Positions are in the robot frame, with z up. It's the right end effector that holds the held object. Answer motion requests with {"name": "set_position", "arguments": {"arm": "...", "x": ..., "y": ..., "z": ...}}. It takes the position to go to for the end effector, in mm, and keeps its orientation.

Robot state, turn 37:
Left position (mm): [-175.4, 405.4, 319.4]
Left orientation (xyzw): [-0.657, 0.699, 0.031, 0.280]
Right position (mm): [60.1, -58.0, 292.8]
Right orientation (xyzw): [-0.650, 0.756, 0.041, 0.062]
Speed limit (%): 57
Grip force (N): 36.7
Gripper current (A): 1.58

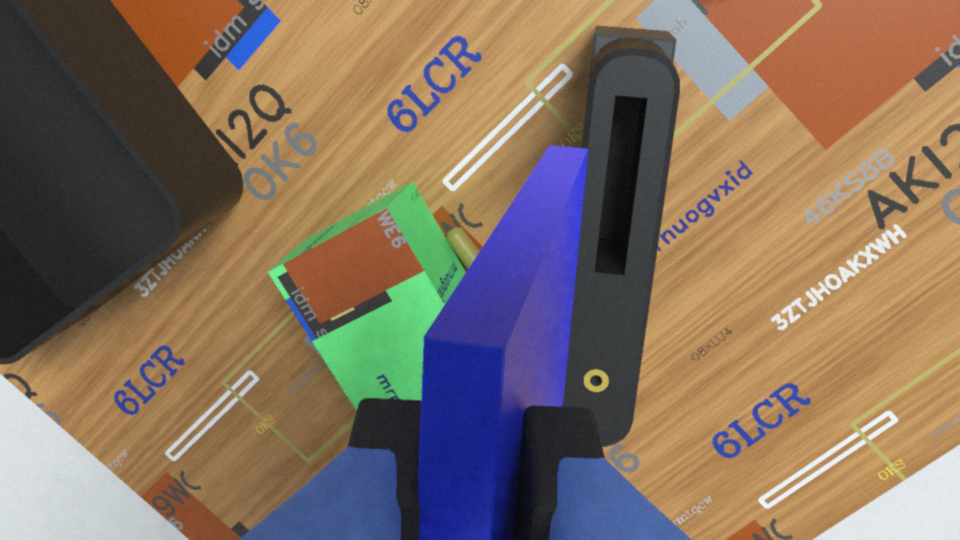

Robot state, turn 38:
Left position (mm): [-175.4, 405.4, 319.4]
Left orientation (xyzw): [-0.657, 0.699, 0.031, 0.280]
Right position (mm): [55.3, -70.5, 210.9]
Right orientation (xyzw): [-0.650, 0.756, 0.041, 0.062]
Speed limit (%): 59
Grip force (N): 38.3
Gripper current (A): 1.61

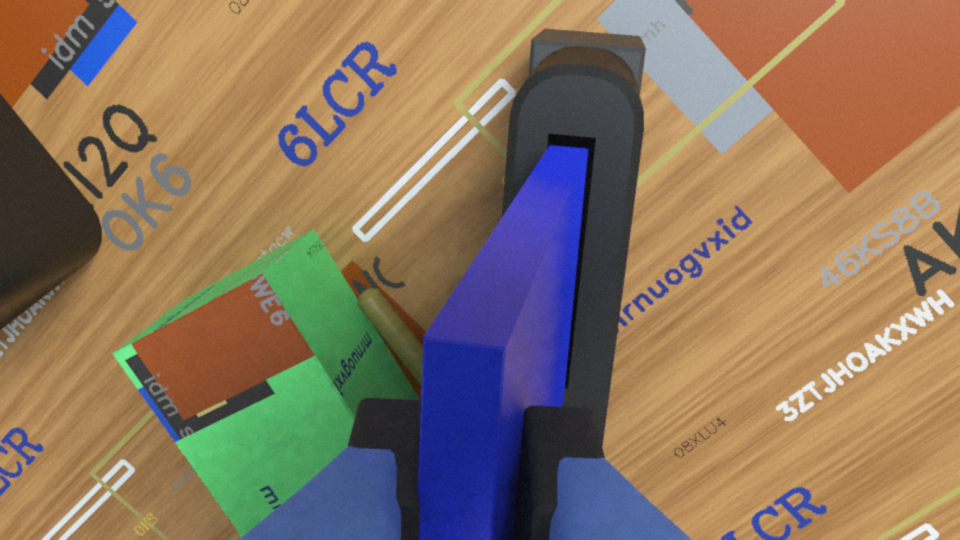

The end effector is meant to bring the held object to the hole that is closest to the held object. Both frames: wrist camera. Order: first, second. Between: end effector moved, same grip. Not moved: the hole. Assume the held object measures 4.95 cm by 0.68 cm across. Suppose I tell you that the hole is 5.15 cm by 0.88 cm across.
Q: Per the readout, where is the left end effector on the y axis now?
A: 405.4
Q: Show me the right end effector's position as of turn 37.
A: [60.1, -58.0, 292.8]
